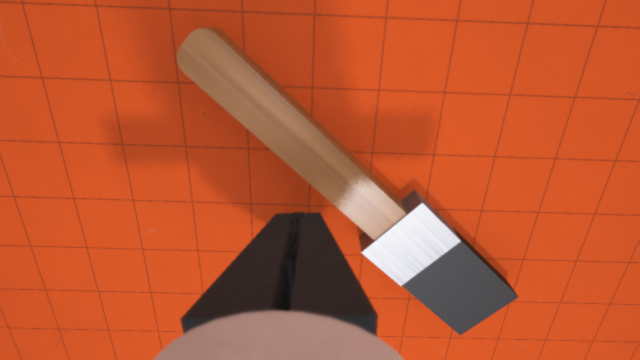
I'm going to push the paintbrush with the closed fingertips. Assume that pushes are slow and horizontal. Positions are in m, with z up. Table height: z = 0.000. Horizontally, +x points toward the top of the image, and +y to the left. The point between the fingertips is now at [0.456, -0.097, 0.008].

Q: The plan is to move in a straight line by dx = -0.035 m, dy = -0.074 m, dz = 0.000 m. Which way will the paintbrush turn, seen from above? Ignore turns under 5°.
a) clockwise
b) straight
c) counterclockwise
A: c

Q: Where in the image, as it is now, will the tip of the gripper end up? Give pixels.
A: [457, 292]

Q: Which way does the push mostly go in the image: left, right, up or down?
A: right

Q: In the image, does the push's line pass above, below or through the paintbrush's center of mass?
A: Below it

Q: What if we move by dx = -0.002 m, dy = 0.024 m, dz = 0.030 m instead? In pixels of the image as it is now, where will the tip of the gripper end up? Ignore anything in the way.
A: [229, 278]

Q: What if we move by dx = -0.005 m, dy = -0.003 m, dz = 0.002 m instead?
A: [306, 240]
